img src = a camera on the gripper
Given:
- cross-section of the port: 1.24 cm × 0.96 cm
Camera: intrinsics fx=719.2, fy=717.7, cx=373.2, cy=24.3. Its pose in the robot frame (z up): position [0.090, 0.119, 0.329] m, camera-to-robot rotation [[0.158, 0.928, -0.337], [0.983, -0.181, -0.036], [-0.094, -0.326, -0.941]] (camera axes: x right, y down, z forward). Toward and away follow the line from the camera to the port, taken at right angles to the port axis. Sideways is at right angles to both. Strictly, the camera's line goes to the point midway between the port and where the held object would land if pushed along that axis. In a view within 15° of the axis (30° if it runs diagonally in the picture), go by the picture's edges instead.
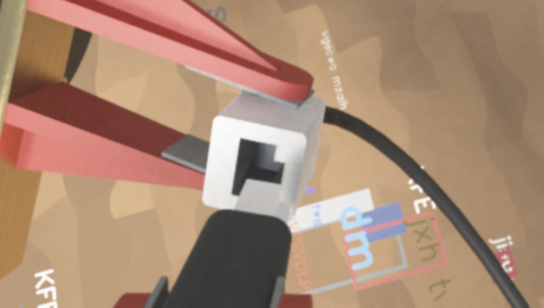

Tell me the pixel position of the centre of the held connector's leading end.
(260, 210)
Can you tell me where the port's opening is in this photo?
(253, 170)
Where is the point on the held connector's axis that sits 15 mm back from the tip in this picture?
(246, 250)
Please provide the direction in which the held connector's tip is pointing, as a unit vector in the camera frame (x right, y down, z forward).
[0.00, -0.19, 0.98]
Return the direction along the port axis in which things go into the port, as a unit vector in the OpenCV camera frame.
[0.10, -0.20, 0.98]
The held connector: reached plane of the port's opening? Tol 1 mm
no
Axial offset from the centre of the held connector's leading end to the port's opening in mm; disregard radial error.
10 mm
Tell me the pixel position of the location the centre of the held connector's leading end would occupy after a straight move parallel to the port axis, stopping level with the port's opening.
(272, 188)
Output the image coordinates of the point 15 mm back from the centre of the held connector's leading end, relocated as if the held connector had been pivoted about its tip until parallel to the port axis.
(237, 251)
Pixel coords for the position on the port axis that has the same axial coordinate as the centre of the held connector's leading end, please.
(239, 191)
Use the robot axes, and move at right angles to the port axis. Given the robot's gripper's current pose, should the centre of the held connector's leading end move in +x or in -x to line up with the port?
-x
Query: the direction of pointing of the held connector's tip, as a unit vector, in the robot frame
[-0.50, 0.00, -0.86]
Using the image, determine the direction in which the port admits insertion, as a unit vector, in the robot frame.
[-0.50, 0.10, -0.86]
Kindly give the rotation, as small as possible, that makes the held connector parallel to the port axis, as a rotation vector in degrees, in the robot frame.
[5, 0, -3]
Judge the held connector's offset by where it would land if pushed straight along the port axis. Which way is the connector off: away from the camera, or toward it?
away
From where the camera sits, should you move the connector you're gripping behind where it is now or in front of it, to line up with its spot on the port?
In front
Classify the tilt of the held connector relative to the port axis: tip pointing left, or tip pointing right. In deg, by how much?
4° left
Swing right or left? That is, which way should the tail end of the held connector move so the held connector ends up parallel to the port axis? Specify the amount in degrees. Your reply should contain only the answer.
4° left
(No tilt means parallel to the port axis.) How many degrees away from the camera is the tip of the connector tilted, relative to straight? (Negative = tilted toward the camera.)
3°
